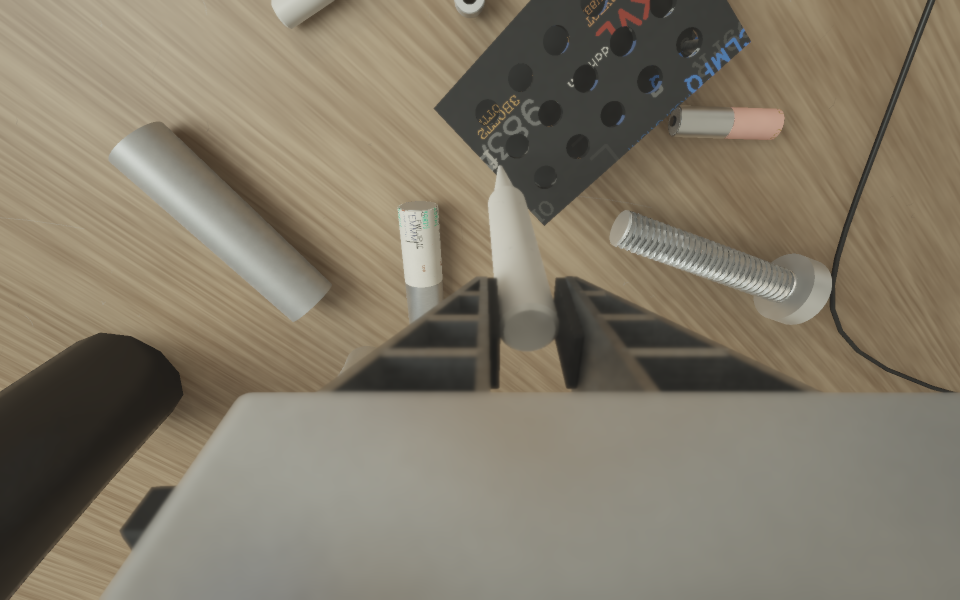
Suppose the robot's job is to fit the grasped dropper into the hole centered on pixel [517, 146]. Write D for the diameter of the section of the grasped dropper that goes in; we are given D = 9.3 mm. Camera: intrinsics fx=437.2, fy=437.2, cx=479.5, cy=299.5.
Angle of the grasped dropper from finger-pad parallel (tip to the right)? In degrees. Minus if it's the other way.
-1.4

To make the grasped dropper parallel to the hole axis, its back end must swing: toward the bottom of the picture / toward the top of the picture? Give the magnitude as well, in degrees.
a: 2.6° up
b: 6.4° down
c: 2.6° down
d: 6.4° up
d

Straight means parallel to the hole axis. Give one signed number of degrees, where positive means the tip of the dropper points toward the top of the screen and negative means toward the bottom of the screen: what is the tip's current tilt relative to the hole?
6.4

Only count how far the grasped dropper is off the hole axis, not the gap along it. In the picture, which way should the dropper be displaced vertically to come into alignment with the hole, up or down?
Up

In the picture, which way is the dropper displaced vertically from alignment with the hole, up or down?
Down
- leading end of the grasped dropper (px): (500, 167)
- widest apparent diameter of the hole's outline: 25 px
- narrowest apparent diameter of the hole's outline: 24 px
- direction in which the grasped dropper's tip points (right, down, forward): [-0.02, -0.55, 0.83]

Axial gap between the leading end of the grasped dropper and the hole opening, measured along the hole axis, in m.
Can't tell exactly when looking along the axis: probably 0.000 to 0.015 m. A look from the side would help.
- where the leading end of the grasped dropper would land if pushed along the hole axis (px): (498, 163)
